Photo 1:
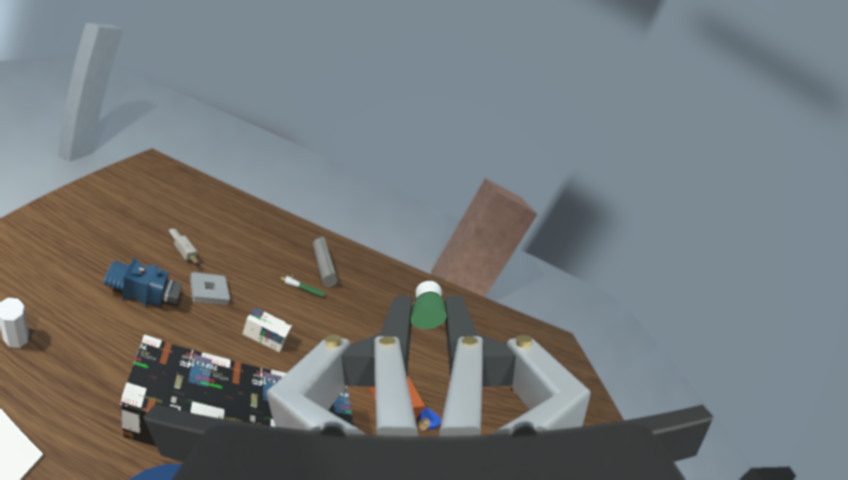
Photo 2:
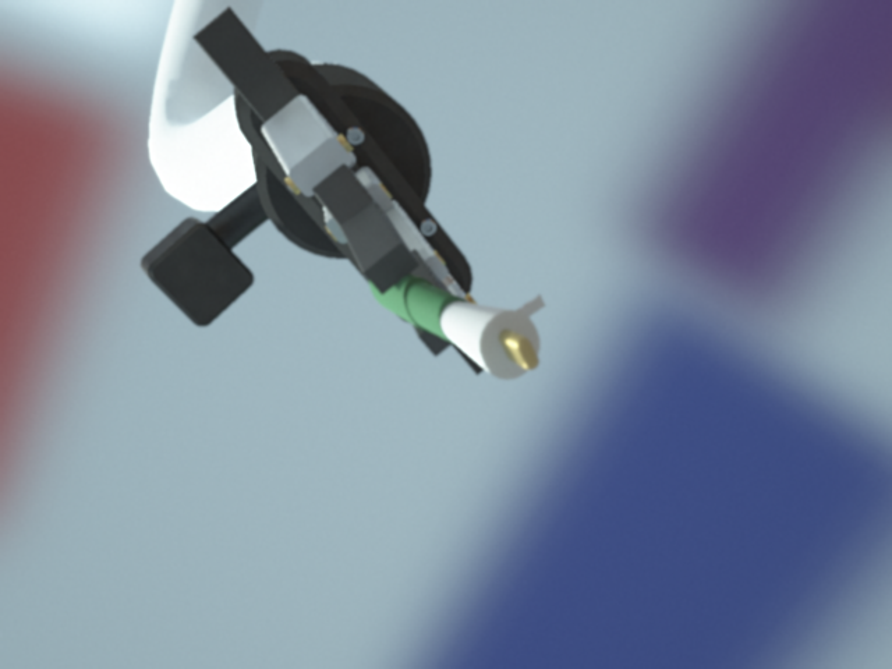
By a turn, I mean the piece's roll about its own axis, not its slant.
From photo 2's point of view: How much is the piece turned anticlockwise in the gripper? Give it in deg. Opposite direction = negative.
-11
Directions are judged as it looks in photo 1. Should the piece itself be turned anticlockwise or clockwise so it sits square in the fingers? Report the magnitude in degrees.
clockwise, 11°
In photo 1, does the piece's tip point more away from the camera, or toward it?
away
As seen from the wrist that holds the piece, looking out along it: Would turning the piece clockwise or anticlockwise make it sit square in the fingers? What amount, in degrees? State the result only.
clockwise, 11°
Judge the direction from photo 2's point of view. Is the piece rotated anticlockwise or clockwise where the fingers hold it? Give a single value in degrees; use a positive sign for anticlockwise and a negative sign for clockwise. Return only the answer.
-11
